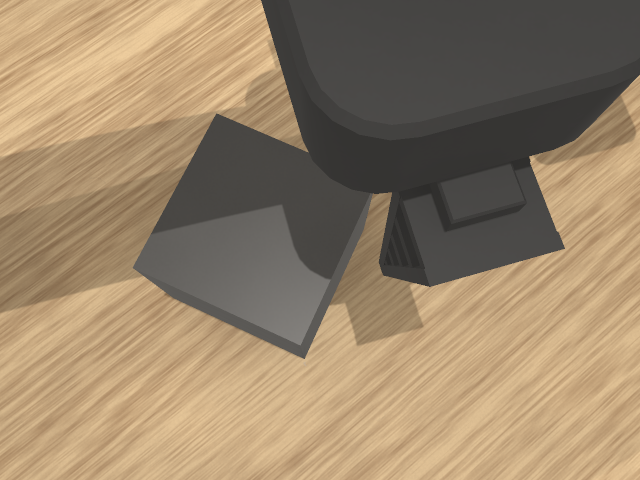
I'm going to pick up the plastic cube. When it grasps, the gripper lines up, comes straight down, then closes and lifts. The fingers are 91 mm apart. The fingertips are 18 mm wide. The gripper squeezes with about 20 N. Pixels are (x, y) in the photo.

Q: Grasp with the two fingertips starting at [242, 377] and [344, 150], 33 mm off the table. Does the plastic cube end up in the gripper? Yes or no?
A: Yes
